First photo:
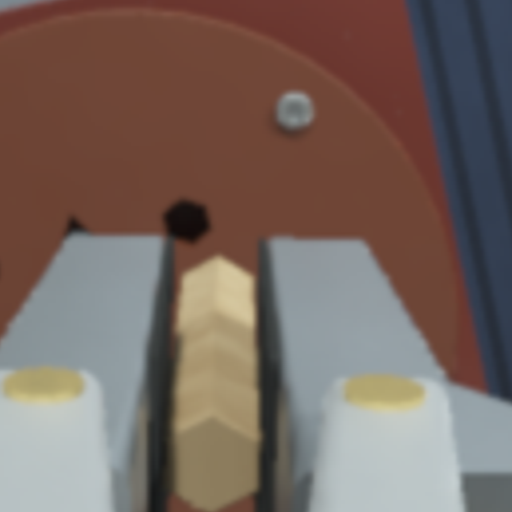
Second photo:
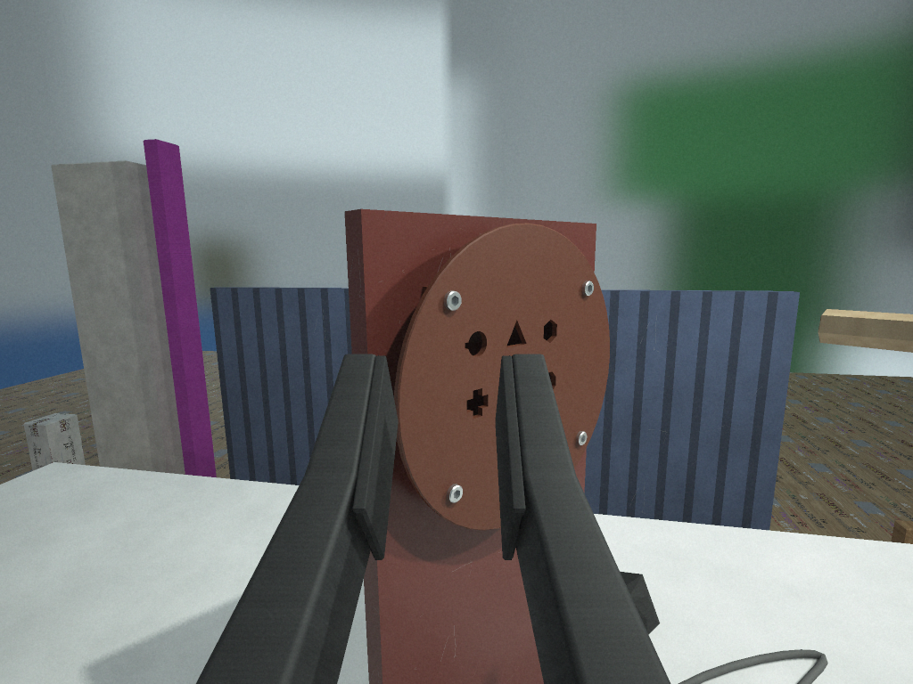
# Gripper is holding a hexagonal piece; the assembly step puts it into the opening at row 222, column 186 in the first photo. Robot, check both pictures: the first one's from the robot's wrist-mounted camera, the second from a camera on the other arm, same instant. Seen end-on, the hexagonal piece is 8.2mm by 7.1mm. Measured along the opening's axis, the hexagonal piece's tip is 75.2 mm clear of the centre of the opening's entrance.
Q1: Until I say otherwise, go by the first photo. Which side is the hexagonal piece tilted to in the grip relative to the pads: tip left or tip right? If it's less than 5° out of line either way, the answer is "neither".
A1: neither

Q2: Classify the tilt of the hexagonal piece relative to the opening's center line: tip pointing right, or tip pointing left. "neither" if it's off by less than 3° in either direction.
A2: neither

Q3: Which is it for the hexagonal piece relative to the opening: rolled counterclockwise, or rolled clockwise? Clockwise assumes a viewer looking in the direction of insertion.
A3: clockwise

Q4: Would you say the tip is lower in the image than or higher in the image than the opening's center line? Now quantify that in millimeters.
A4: 11 mm higher

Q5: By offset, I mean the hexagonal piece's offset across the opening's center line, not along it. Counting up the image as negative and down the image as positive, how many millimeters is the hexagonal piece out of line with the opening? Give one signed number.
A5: -11 mm
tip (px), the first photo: (217, 294)
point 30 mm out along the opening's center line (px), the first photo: (180, 274)
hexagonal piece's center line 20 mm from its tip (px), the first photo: (215, 355)
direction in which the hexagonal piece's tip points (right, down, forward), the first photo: [0.03, -0.19, 0.98]
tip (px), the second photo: (822, 325)
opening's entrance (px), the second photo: (550, 331)
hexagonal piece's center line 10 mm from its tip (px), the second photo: (877, 330)
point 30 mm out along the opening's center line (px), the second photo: (629, 342)
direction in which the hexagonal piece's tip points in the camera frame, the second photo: [-0.66, -0.13, 0.74]
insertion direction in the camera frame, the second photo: [-0.66, -0.14, 0.74]
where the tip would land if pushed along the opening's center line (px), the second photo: (564, 303)
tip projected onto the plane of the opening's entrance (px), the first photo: (219, 156)

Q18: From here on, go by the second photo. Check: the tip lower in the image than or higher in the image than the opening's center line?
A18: higher

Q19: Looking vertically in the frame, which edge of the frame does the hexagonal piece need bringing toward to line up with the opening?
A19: The bottom edge
